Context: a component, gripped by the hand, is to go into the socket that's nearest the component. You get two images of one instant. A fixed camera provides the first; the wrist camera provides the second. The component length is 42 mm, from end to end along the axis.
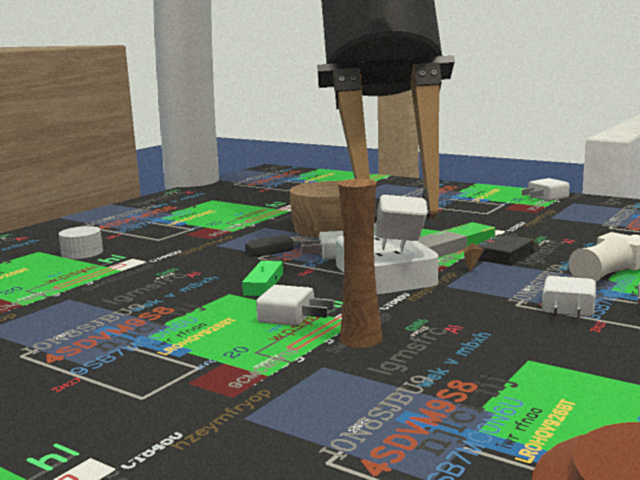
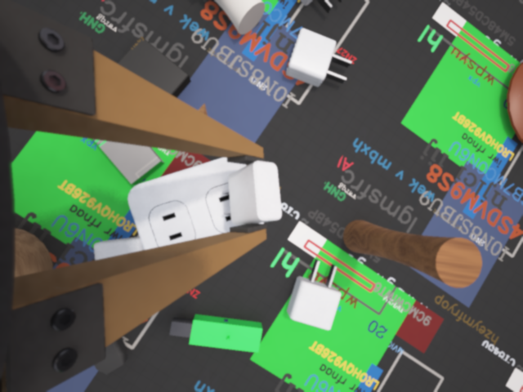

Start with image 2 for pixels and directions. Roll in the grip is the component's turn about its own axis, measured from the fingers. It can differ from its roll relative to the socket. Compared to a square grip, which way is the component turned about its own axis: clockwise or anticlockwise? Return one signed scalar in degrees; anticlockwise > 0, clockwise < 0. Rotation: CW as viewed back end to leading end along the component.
-3

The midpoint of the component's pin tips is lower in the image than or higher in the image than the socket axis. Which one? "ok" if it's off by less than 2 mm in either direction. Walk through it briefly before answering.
Leading end at (226, 203), socket at (228, 207)
Gap along the axis ≈ 3.6 mm
Pushed straight in, it lands at (226, 203)
Its miss has a component of 4.3 px toward the top of the picture
Scale that way ≈ 1.58 px/mm
Offset = 4.3 / 1.58 = 2.7 mm
So: higher

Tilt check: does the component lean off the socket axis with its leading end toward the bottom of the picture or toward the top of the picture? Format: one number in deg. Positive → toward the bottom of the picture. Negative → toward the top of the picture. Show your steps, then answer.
Leading end at (226, 203)
30 mm back along its center line: (254, 194)
If it were straight, that would be at (225, 203)
The difference has a component of 9.1 px toward the top of the picture
At about 1.92 px/mm, that's 9.1 / 1.92 = 4.7 mm
Its back end leans asin(4.7 / 30) = 9° that way, so its leading end points toward the bottom of the picture
So: 9

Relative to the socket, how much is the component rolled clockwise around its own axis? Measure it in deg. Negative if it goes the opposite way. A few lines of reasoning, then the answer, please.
Across its leading end, its midline runs from (226, 192) to (227, 214)
Matched to the socket, that would run from (223, 192) to (230, 214)
So it's rolled about 16° clockwise
So: 16

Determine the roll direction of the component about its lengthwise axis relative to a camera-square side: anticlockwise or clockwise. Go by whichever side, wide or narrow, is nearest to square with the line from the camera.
clockwise

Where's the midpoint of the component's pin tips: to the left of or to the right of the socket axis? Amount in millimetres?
0.9 mm left

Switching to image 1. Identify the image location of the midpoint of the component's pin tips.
(392, 247)

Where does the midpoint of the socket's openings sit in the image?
(388, 253)

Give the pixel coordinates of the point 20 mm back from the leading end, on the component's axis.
(397, 227)

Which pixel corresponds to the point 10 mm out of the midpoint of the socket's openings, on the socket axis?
(387, 239)

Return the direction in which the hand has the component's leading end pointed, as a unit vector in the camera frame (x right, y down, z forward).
[-0.13, 0.68, 0.72]

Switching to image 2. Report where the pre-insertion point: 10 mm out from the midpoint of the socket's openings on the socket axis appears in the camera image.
(228, 208)

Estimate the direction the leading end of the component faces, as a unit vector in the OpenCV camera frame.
[-0.60, 0.18, 0.78]

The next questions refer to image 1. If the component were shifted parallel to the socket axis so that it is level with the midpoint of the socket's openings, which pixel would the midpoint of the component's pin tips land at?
(392, 252)

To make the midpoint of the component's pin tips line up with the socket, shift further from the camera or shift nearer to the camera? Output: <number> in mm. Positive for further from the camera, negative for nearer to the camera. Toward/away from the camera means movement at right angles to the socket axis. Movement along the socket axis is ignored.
-1.1

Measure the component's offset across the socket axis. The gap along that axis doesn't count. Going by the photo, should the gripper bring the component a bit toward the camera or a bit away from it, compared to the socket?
A bit toward the camera, 1.1 mm.
